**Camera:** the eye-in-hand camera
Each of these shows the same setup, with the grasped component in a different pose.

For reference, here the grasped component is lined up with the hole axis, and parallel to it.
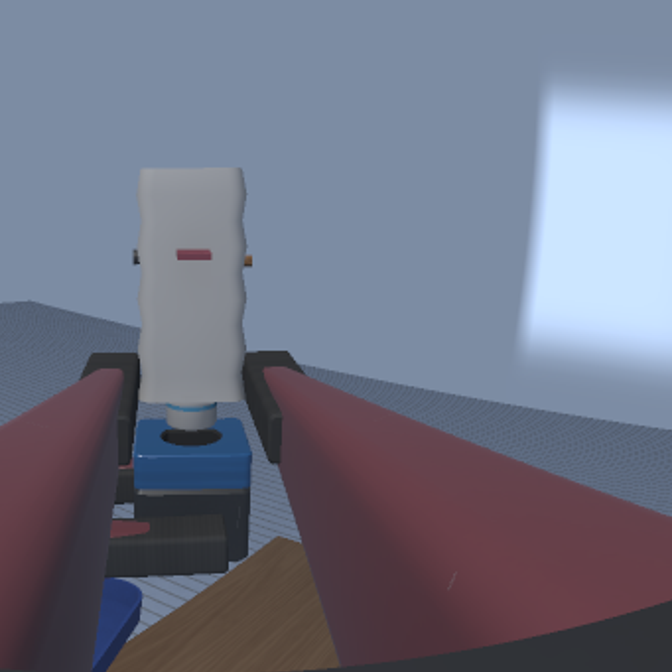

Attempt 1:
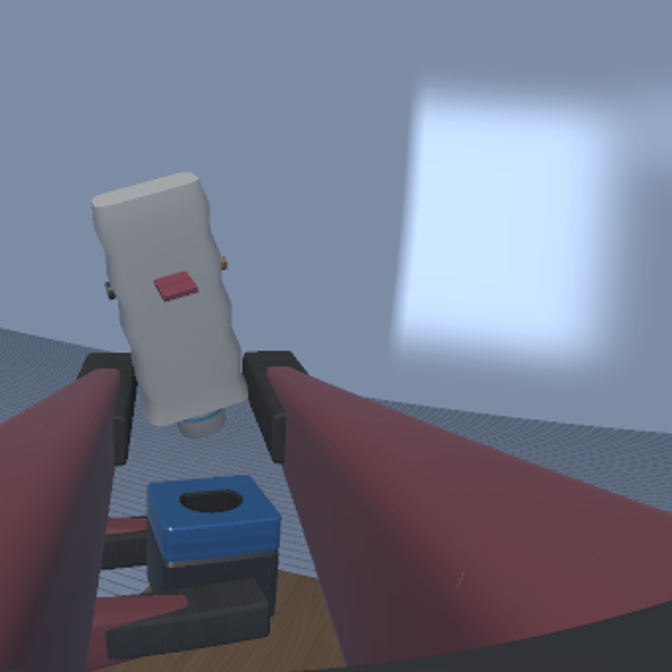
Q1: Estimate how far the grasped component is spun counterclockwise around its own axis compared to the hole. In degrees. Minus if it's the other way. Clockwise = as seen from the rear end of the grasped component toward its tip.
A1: -1

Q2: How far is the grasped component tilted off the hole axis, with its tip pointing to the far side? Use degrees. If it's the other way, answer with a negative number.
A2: 14

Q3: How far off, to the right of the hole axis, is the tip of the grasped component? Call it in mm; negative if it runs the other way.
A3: -2
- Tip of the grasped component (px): (202, 424)
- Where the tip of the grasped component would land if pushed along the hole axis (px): (201, 480)

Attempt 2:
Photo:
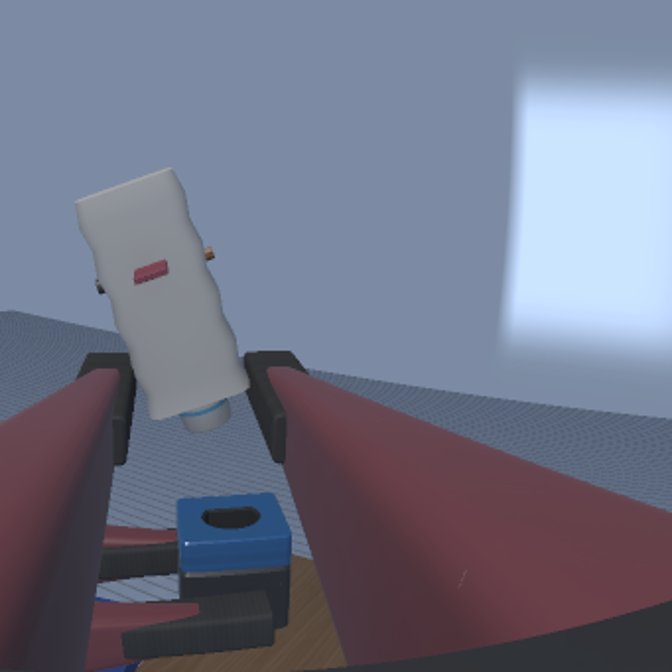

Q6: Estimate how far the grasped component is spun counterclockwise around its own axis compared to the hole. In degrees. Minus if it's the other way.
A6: -2

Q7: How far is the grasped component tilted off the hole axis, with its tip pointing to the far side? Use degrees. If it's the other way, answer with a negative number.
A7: 6

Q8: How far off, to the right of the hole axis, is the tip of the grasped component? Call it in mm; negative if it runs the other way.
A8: -4
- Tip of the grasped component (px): (208, 421)
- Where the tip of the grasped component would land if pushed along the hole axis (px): (210, 519)

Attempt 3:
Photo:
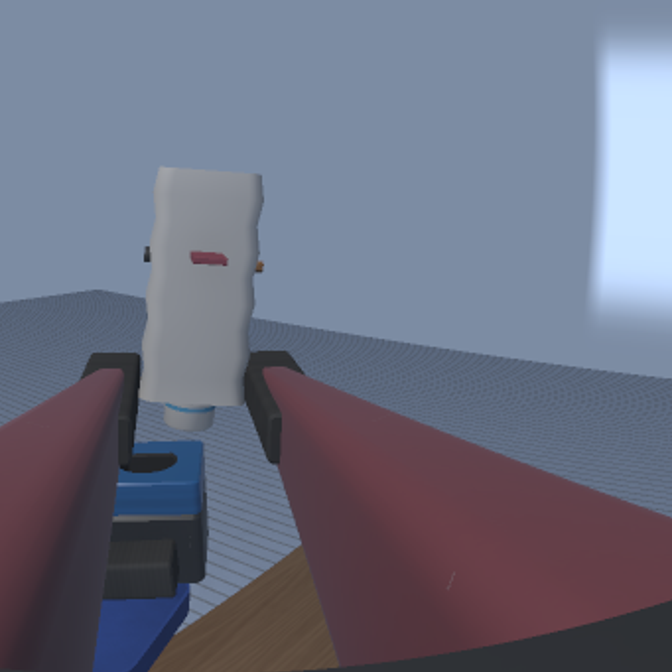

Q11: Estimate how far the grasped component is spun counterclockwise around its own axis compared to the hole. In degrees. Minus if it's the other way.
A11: 6

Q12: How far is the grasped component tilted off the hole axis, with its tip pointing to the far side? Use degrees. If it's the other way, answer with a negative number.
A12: 0

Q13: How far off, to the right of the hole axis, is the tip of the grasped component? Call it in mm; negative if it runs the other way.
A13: 9
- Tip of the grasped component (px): (188, 423)
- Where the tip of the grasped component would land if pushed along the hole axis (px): (190, 459)

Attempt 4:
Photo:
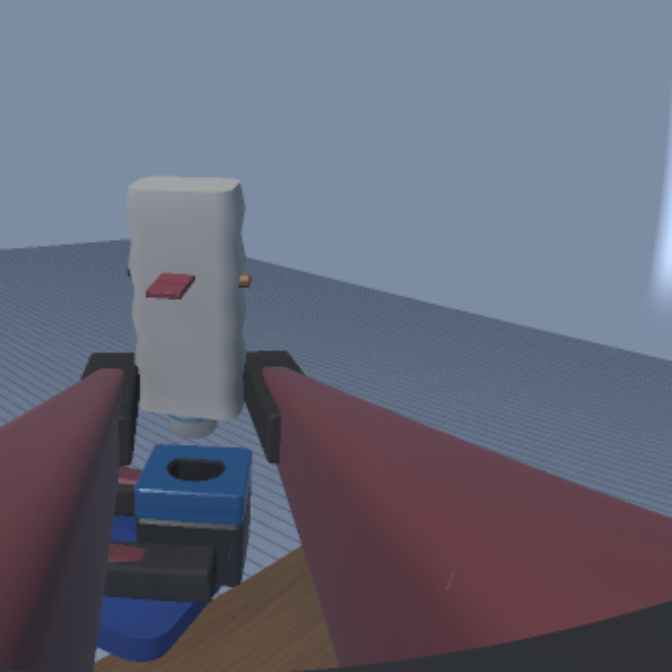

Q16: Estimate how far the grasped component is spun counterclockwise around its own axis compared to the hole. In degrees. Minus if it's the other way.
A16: -7

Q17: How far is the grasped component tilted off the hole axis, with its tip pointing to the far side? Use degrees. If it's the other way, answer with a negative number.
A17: 8

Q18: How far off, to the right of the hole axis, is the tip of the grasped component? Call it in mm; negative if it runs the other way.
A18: -1
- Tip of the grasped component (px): (192, 426)
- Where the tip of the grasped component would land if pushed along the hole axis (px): (193, 474)

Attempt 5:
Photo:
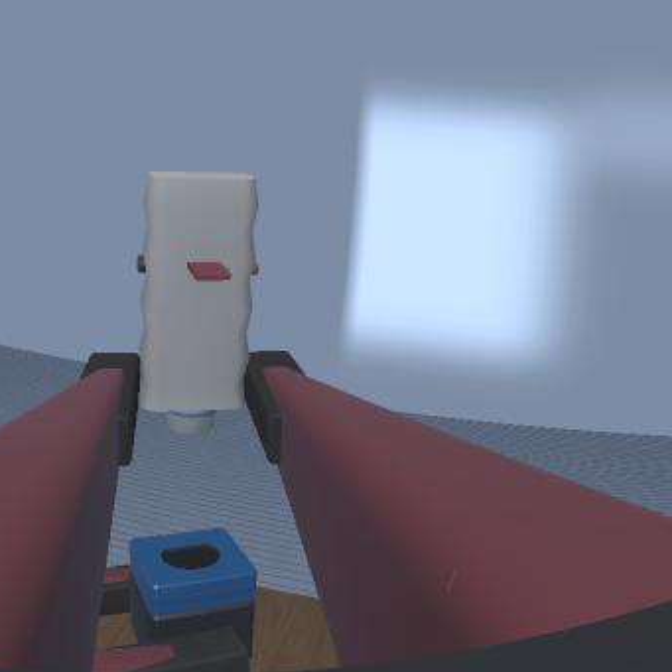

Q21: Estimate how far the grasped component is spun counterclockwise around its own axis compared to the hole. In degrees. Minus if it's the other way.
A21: -7

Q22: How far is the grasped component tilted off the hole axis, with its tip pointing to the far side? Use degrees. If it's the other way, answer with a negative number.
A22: 7

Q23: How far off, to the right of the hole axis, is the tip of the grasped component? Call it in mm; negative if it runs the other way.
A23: -1
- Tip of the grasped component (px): (189, 424)
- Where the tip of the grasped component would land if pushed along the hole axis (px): (188, 550)

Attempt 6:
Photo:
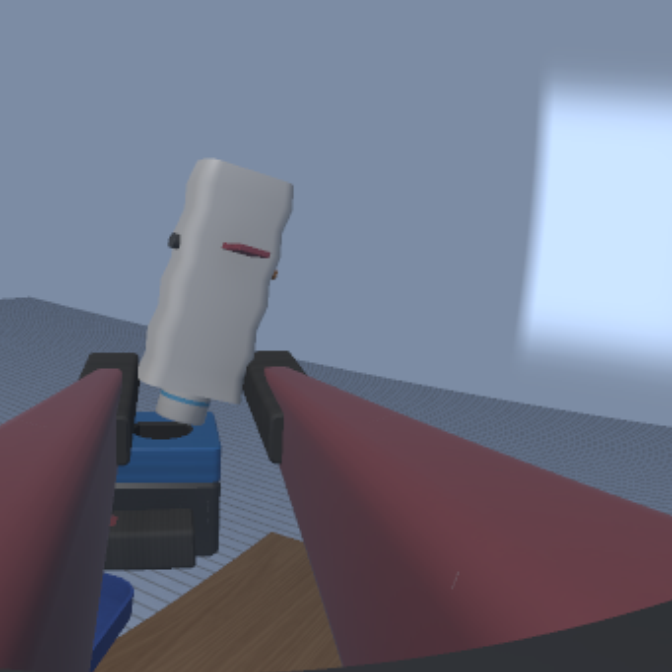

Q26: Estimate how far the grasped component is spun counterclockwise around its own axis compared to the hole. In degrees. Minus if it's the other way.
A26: 15

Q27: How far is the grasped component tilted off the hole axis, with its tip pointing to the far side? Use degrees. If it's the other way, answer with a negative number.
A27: -8

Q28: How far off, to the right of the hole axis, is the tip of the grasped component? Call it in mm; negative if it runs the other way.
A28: 4
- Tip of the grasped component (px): (179, 417)
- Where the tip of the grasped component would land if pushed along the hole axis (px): (179, 428)
